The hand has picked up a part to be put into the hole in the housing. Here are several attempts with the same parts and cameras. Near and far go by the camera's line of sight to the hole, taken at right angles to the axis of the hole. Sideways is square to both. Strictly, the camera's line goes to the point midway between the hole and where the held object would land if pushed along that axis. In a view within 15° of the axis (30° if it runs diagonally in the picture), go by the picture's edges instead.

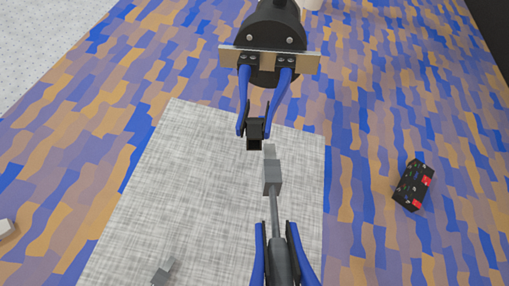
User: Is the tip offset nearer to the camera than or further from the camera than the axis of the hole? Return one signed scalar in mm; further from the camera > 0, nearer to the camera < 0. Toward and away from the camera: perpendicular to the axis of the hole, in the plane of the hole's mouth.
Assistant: 1.4
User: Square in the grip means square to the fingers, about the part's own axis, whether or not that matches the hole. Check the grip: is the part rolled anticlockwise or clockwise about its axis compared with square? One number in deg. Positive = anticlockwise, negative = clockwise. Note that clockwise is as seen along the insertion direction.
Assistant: -4
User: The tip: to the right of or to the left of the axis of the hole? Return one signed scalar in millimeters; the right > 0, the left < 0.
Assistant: 9.0
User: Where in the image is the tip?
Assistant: (268, 147)

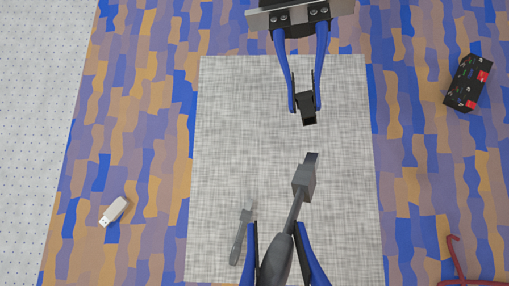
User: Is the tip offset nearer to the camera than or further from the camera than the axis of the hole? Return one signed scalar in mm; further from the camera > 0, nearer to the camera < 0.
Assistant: -1.4
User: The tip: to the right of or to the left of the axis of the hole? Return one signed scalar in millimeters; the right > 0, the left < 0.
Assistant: -2.7
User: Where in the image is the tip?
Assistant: (313, 156)

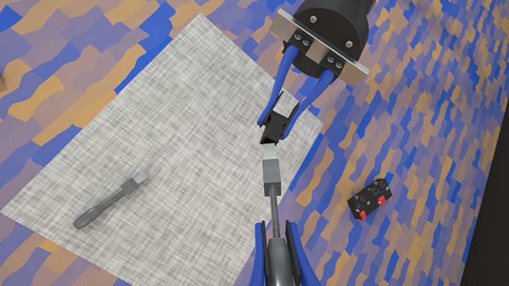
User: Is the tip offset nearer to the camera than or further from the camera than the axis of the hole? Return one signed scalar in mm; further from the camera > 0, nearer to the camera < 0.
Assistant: -3.5
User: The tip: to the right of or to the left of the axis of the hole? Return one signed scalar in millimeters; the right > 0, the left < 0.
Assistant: 0.9
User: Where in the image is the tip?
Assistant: (268, 147)

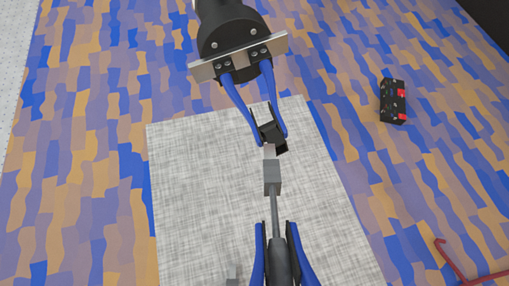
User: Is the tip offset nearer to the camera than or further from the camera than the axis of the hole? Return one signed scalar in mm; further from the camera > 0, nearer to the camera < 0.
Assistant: -10.8
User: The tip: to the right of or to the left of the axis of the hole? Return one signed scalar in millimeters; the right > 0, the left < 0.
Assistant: -5.8
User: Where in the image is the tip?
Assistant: (268, 147)

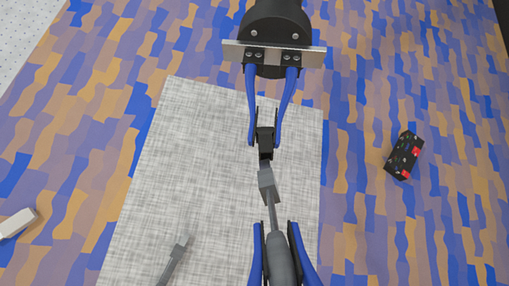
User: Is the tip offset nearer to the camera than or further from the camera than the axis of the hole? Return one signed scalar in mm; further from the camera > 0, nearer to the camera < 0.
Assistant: 0.9
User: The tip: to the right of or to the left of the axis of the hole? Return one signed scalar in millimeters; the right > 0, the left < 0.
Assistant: -1.0
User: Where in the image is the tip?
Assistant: (265, 163)

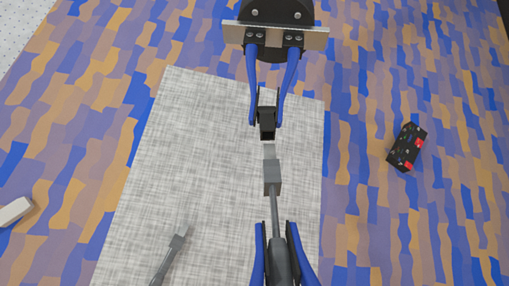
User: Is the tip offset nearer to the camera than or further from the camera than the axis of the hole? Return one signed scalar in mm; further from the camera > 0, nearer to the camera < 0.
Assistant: 0.0
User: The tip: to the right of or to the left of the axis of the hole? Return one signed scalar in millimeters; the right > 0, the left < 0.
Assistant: 0.0
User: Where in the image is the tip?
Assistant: (268, 147)

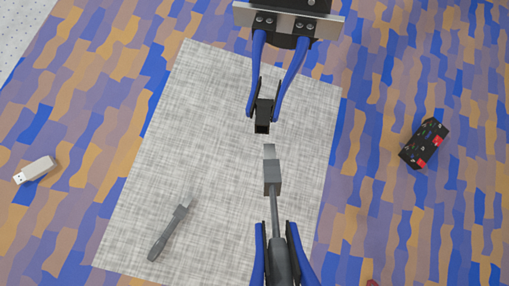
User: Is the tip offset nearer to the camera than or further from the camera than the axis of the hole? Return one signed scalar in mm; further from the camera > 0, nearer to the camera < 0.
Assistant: -0.4
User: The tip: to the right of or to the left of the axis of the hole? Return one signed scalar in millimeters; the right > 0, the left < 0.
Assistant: 5.4
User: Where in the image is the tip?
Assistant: (268, 147)

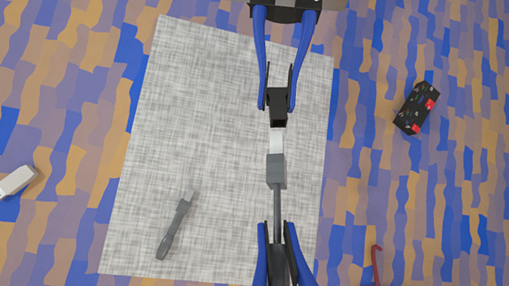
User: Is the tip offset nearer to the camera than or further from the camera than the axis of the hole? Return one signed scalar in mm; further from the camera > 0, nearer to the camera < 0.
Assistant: -2.9
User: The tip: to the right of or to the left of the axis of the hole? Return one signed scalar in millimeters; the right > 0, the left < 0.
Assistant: -1.6
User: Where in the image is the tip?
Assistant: (276, 133)
